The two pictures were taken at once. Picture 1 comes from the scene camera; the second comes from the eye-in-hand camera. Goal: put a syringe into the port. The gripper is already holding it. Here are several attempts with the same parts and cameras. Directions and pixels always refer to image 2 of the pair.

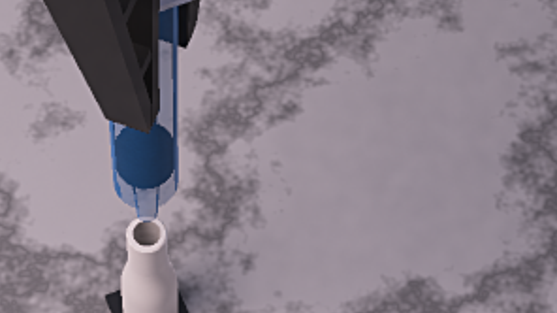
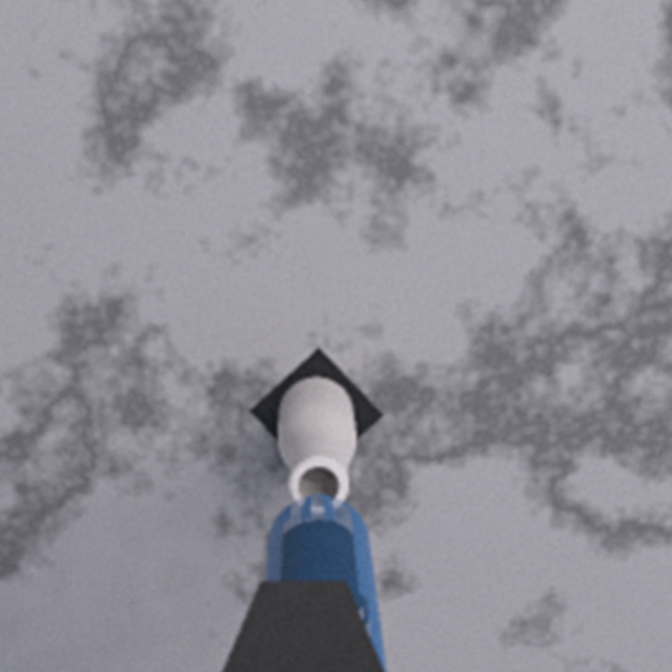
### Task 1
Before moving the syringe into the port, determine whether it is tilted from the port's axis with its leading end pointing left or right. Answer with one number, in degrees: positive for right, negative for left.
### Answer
0
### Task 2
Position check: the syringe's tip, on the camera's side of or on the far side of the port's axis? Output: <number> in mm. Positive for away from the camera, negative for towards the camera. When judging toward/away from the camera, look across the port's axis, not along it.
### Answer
0.2
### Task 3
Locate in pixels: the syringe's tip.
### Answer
(317, 507)
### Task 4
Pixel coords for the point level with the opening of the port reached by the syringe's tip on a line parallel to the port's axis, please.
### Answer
(317, 487)
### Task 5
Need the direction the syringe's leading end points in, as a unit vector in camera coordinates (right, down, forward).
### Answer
[0.00, -0.32, 0.95]

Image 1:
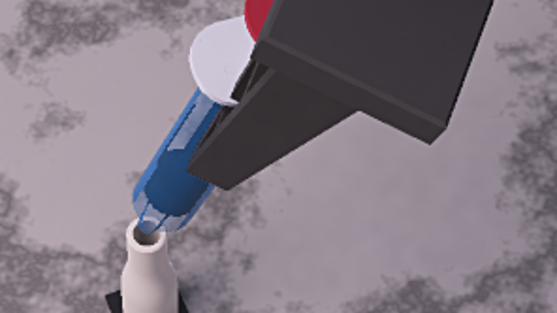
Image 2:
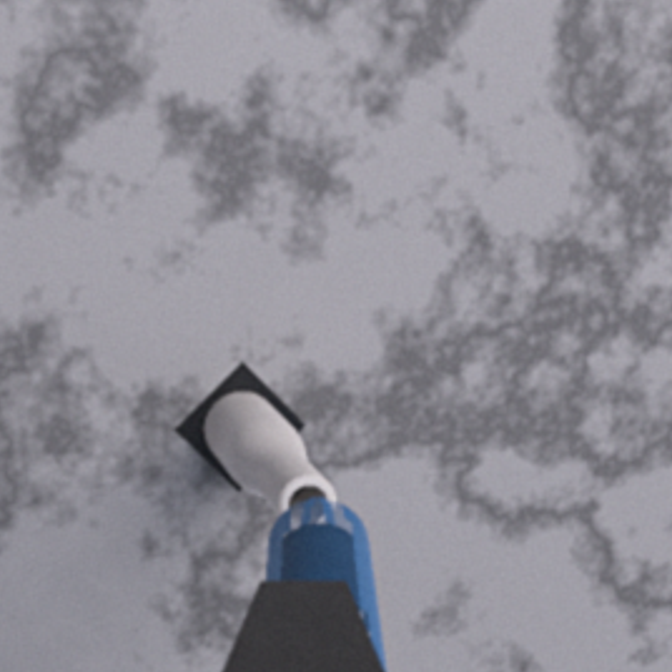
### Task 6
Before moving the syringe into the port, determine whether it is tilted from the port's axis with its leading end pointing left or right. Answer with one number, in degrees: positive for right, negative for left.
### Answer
16
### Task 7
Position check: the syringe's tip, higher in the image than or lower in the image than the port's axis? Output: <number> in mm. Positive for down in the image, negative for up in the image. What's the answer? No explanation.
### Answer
-2.0
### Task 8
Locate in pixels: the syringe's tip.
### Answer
(317, 511)
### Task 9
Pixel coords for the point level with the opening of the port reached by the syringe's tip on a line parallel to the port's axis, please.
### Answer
(300, 492)
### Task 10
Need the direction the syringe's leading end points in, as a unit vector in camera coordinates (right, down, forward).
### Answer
[0.00, -0.31, 0.95]

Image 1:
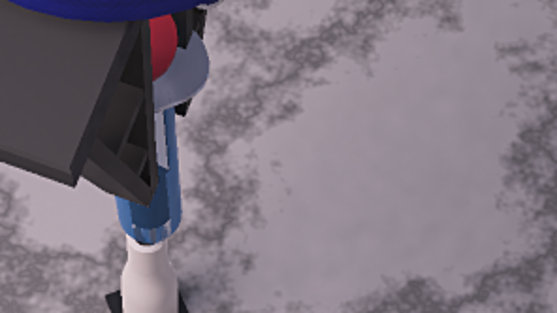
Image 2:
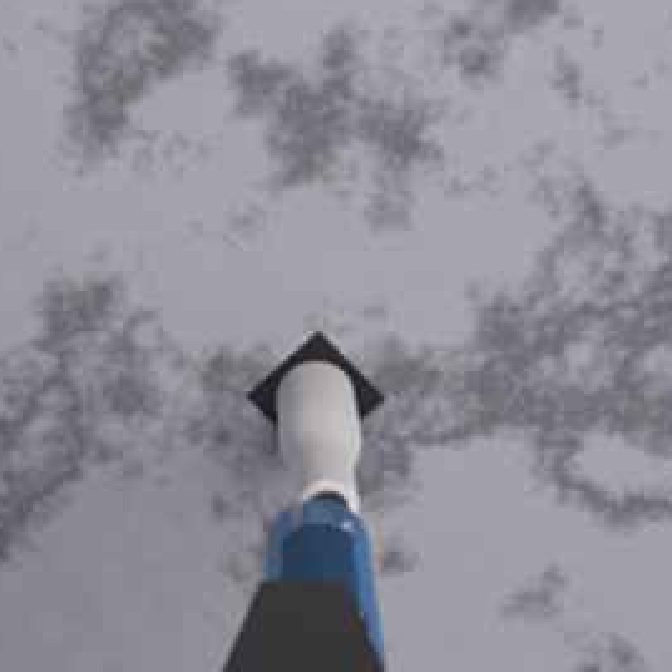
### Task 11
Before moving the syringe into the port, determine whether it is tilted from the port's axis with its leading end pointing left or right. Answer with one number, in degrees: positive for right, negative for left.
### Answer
1
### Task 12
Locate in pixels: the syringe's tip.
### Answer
(317, 511)
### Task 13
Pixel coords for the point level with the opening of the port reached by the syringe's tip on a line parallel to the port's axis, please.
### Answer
(317, 510)
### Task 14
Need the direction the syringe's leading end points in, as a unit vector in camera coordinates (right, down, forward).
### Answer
[0.00, -0.31, 0.95]
